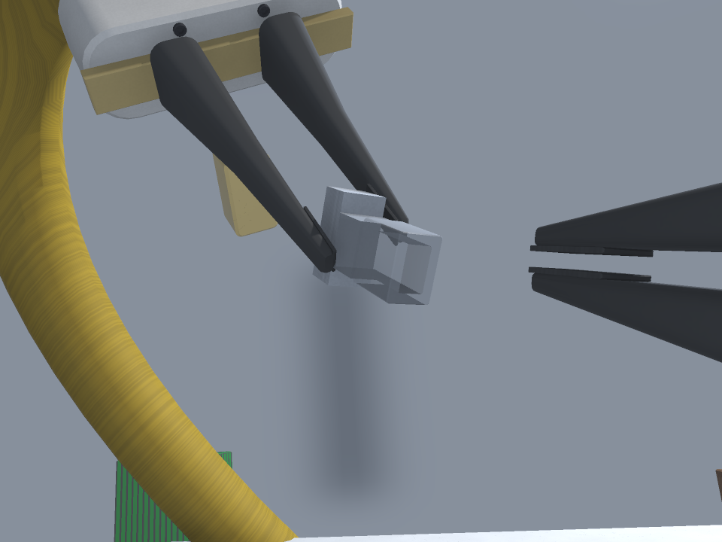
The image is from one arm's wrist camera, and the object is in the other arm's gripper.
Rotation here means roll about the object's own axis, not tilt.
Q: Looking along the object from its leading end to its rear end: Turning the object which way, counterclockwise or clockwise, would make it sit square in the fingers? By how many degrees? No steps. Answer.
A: counterclockwise, 25°
